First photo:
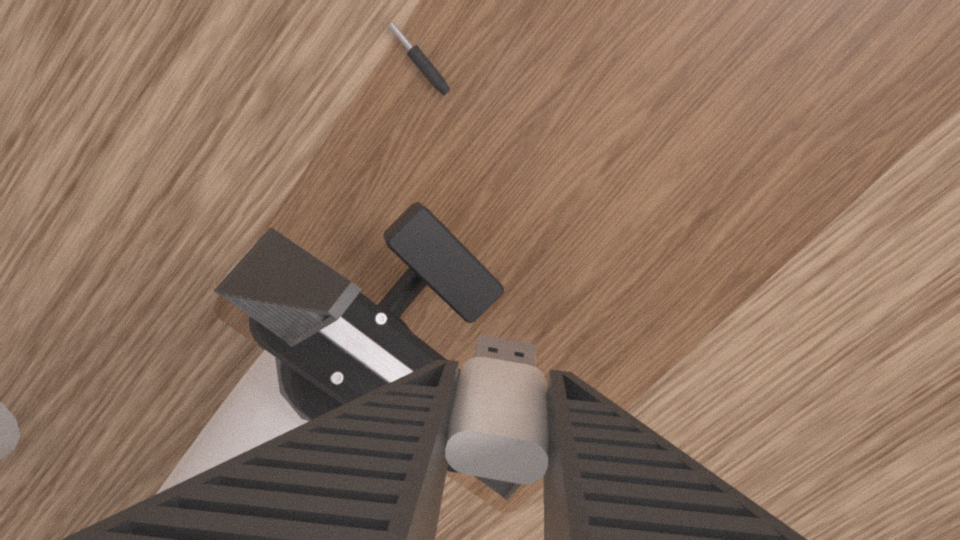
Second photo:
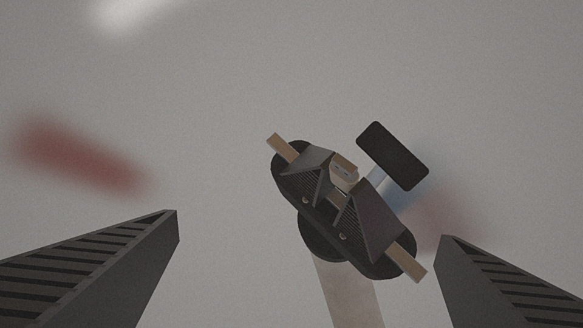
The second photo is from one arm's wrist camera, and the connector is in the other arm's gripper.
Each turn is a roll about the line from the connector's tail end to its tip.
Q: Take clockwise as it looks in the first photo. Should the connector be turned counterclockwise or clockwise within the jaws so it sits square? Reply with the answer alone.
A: counterclockwise
